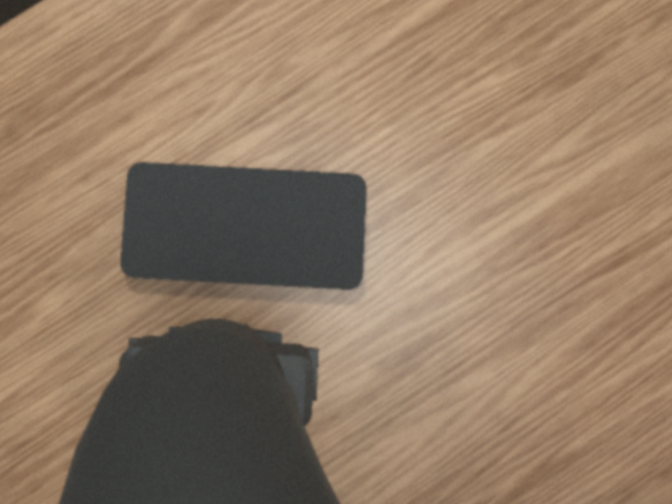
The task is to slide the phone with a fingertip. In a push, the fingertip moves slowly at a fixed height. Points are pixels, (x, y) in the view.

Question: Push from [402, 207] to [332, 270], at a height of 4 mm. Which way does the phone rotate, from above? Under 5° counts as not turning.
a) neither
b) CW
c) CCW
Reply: b
